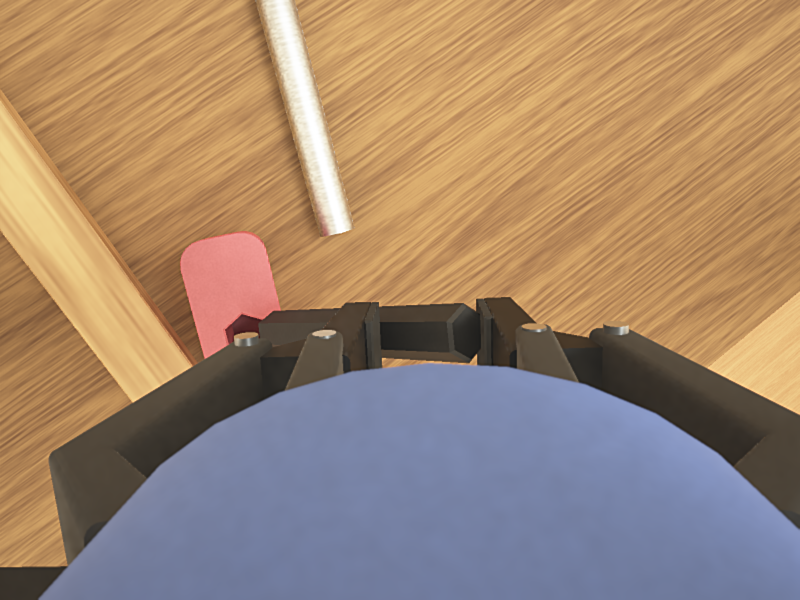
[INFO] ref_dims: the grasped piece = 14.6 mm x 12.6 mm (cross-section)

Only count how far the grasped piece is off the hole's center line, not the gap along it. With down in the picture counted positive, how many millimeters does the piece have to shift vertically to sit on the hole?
3.9 mm
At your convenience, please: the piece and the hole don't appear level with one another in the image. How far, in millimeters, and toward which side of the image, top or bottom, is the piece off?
Toward the top, 3.9 mm
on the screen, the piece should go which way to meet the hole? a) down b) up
a
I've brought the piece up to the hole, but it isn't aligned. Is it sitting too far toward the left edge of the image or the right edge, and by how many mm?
The right edge, 9.6 mm
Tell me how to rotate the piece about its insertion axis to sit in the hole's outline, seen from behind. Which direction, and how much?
Counterclockwise, 8.7 degrees
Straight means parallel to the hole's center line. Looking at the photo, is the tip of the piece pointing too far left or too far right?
It's pointing too far left.
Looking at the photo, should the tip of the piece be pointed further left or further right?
It should be pointed further right.
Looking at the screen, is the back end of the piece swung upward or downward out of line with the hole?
upward
